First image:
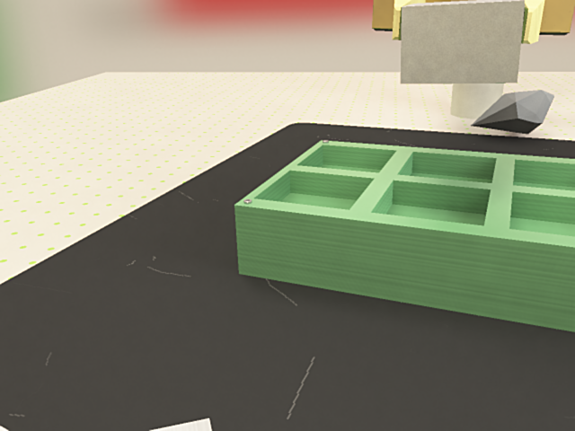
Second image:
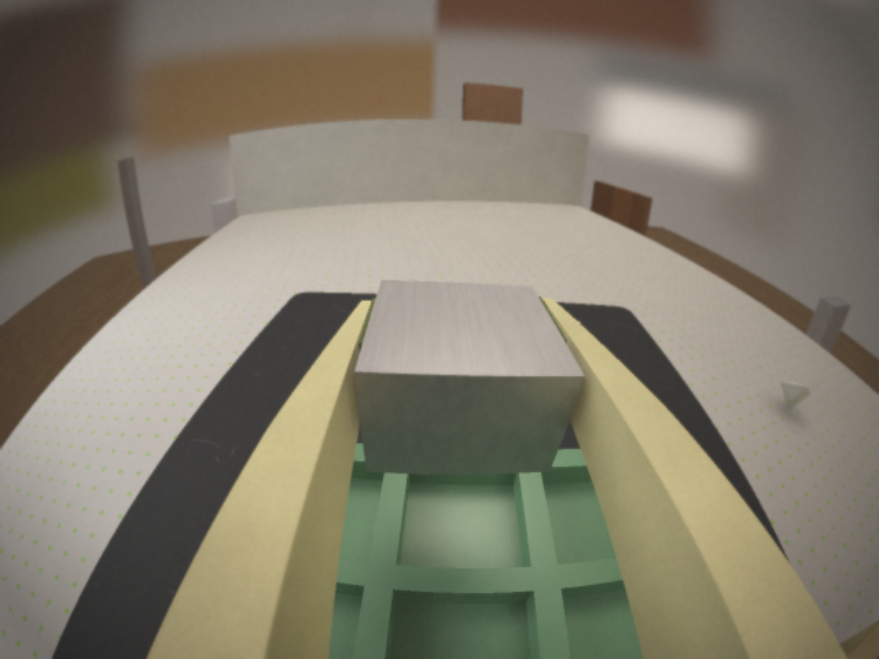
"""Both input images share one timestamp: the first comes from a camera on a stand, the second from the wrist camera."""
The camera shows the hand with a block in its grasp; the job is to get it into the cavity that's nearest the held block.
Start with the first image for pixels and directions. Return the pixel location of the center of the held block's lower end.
(459, 75)

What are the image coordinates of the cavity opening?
(433, 200)

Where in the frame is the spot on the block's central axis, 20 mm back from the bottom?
(461, 33)

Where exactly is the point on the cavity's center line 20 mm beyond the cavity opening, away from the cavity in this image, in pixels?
(436, 165)

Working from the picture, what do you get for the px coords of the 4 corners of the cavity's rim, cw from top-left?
(393, 180), (490, 189), (484, 225), (370, 212)

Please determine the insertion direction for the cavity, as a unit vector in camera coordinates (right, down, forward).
[0.02, 0.93, 0.37]

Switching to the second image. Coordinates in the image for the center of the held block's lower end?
(455, 412)

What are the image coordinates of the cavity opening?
(464, 513)

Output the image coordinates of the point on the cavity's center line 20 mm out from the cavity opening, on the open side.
(467, 489)

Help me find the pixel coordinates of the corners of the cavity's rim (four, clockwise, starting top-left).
(408, 464), (518, 467), (531, 566), (395, 564)

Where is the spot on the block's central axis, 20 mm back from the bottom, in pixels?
(460, 362)

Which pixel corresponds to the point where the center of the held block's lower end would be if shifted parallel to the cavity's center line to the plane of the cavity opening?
(447, 517)

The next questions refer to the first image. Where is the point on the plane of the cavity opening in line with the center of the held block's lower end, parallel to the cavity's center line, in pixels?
(448, 200)

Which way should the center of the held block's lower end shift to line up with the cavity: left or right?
left

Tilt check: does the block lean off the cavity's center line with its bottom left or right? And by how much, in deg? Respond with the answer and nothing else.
2° right

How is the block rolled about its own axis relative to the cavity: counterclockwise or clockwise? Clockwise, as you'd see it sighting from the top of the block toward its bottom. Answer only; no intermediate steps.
counterclockwise
